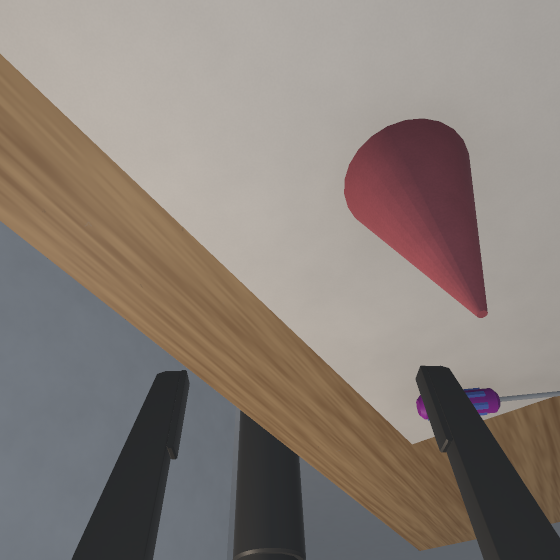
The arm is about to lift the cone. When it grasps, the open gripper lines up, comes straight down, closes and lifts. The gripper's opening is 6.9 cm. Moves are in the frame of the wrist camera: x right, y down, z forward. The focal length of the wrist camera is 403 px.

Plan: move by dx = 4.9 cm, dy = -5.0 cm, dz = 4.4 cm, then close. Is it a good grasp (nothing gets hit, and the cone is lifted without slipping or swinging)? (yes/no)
yes

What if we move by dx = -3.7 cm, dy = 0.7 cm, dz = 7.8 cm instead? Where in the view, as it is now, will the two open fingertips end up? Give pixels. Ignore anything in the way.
(149, 353) and (289, 350)

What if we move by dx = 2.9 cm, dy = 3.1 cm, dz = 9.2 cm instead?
(283, 393) and (412, 390)

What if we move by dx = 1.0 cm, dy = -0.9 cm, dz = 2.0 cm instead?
(230, 337) and (426, 334)

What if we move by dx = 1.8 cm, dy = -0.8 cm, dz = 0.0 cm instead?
(249, 349) and (476, 345)
